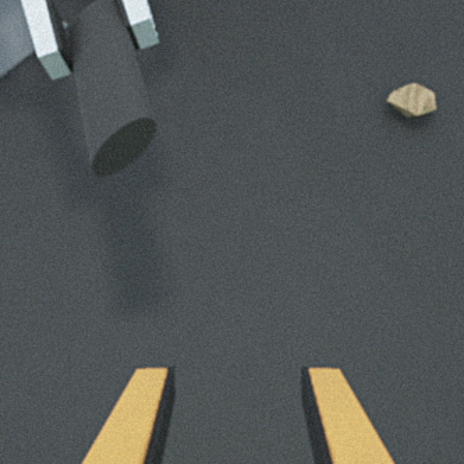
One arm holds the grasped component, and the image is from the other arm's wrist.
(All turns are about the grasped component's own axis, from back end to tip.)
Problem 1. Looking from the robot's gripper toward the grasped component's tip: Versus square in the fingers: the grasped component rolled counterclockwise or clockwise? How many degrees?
30° clockwise

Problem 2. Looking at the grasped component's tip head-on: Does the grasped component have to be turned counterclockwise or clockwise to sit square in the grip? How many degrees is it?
30° clockwise

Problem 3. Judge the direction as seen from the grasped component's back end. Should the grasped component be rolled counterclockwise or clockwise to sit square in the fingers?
Counterclockwise

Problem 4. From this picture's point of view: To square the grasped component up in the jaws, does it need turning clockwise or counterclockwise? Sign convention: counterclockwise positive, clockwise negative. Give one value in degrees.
-30
